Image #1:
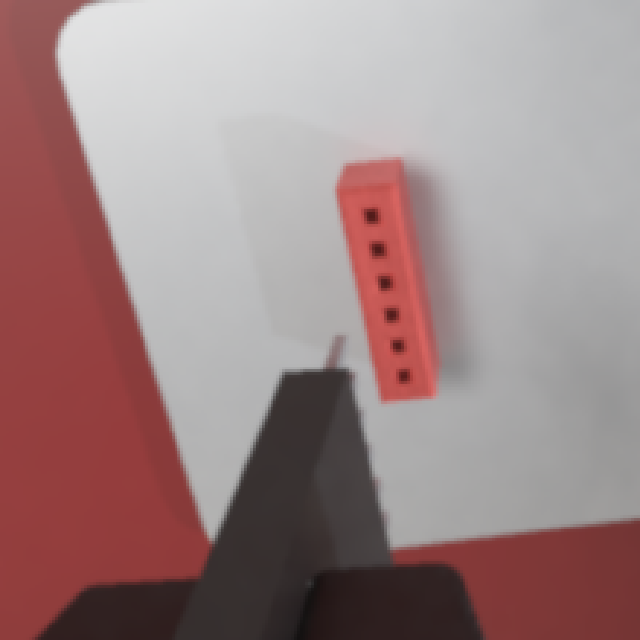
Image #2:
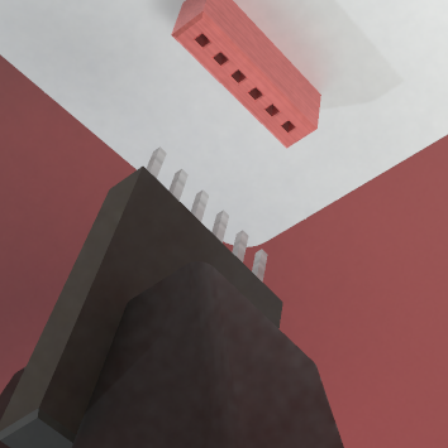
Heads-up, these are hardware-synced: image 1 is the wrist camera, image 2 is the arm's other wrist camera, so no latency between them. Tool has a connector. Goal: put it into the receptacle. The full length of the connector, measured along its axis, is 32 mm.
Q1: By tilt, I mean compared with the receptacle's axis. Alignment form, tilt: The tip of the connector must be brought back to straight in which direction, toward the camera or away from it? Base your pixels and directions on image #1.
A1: The tip must be brought back 7° away from the camera.
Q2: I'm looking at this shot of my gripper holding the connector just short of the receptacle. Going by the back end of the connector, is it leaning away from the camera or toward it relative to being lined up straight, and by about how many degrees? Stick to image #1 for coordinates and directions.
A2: Away from the camera, 7°
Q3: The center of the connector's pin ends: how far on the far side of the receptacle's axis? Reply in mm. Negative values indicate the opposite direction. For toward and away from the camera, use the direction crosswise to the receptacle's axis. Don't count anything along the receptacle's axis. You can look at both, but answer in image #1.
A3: 0.8
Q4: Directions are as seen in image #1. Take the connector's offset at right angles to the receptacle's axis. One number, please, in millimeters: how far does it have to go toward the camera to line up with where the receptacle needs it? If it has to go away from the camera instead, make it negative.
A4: +0.8 mm
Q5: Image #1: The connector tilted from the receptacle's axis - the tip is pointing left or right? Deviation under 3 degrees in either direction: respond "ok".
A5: ok
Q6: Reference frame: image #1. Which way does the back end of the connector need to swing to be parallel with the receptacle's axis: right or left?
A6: right
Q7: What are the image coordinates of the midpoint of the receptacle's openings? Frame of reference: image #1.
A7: (387, 300)
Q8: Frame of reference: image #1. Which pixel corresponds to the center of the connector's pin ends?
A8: (363, 432)
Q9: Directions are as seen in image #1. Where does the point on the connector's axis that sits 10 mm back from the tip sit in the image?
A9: (335, 531)
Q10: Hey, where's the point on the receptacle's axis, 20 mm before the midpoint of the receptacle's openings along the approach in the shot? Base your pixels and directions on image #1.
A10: (361, 421)
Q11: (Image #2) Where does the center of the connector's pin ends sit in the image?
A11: (212, 205)
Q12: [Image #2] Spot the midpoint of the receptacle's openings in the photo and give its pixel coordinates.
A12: (246, 86)
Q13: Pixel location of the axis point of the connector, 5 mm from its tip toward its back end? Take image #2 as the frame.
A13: (203, 238)
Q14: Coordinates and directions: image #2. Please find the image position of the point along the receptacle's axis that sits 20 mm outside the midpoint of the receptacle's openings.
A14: (218, 212)
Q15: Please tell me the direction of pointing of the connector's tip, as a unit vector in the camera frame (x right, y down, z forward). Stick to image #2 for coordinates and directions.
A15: [-0.02, -0.59, 0.80]
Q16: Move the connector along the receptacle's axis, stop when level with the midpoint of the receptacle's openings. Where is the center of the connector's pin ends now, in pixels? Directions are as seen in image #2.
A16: (241, 80)
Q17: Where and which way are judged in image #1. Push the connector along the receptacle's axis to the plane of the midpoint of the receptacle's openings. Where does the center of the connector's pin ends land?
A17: (389, 310)
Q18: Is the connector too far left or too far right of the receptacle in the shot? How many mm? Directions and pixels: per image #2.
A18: Left, 0.6 mm
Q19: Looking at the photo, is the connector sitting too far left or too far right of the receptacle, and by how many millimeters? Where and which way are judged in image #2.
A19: Too far left, 0.6 mm
